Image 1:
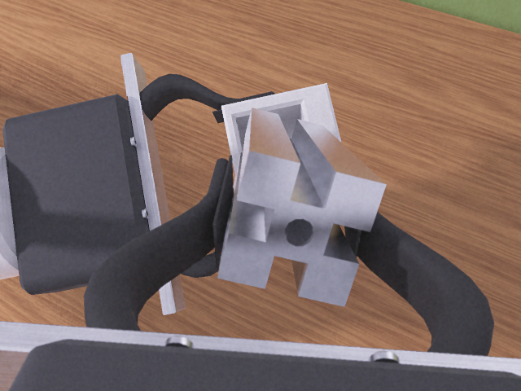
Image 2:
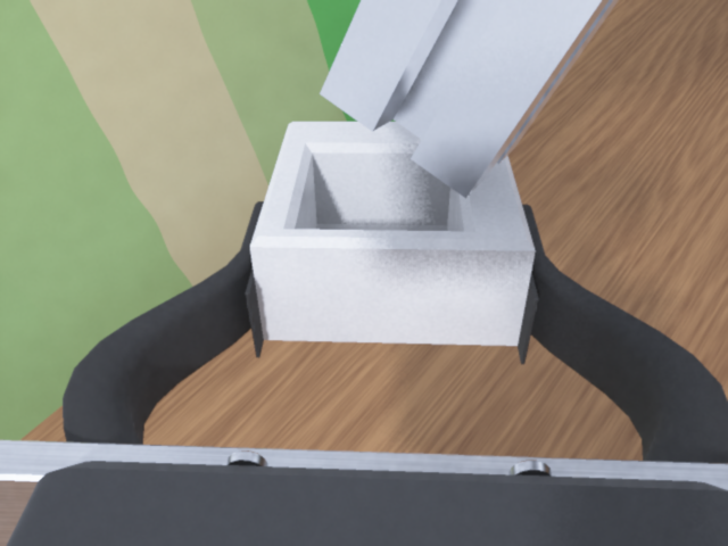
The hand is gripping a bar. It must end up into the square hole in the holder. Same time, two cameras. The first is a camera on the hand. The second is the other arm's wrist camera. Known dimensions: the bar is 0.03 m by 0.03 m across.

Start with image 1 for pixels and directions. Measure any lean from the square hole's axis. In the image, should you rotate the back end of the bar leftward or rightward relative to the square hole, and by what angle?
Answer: Leftward, 3°
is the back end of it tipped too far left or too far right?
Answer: right
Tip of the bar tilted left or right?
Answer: Left
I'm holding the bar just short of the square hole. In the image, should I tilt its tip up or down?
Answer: Down
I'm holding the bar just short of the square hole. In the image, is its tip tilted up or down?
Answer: Up
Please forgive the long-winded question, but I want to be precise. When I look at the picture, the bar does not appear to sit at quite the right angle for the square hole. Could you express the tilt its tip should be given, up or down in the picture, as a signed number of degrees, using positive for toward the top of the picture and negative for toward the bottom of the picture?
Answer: -25°
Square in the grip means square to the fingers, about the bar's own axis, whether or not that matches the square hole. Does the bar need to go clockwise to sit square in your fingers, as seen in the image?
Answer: No
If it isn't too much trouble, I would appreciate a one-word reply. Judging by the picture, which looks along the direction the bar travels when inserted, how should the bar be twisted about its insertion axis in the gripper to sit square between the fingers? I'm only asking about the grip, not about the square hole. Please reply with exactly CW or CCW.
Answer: CCW
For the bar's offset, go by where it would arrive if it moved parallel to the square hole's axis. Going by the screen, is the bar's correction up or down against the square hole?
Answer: The correction is up on the screen.
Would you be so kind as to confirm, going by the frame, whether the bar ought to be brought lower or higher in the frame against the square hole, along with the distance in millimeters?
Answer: Higher, 8 mm
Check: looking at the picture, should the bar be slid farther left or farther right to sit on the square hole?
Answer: Farther left
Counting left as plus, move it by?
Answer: 1 mm
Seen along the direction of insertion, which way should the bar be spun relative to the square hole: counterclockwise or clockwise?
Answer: It should be spun counterclockwise.
